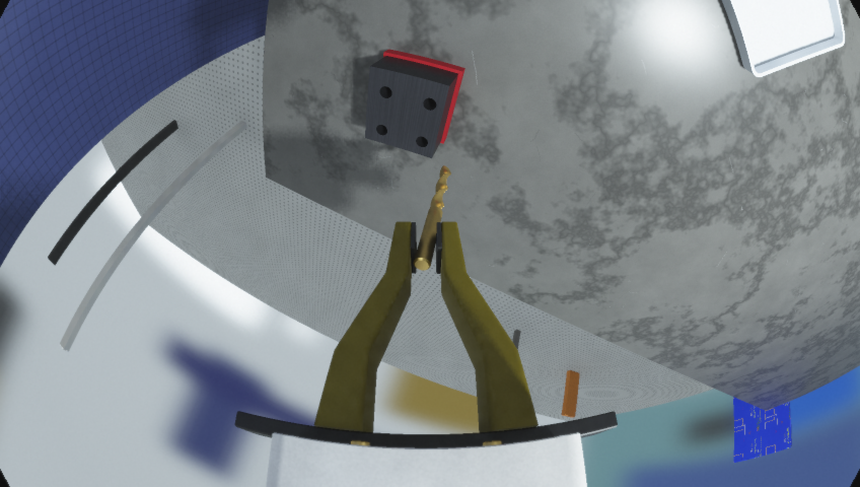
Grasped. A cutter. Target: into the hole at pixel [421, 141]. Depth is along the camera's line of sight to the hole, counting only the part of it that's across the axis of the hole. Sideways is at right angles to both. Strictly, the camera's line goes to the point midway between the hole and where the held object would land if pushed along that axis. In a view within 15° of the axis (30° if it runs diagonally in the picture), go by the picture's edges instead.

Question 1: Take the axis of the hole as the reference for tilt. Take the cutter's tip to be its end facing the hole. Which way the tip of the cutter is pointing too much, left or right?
It points too much to the left.
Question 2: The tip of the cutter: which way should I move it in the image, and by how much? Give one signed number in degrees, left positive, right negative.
-3°
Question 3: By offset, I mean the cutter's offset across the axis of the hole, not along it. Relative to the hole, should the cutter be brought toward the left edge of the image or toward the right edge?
It should be brought toward the left edge.
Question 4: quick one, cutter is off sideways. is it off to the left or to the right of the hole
to the right
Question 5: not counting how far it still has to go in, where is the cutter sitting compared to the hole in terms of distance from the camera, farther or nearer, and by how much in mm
farther, 6.3 mm
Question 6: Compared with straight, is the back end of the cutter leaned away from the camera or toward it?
Toward the camera
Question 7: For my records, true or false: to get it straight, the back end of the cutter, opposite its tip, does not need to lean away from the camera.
False
